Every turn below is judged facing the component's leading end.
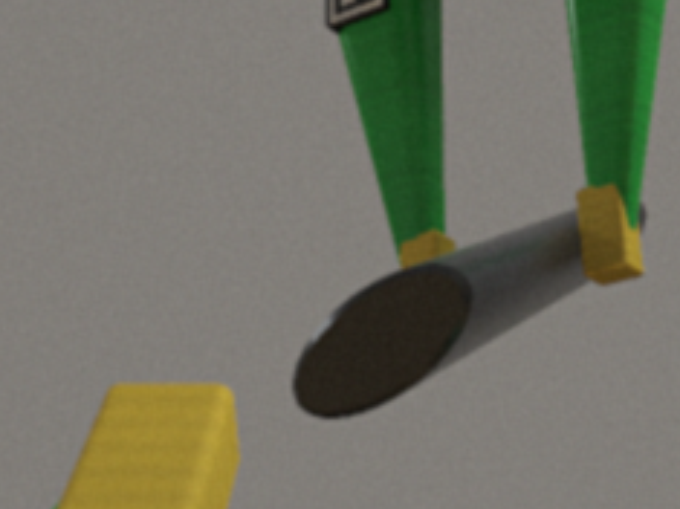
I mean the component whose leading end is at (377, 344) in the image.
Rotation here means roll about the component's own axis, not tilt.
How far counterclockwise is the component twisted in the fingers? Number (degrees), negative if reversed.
20
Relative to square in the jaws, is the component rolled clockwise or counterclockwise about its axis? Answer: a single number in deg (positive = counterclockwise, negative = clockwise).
20
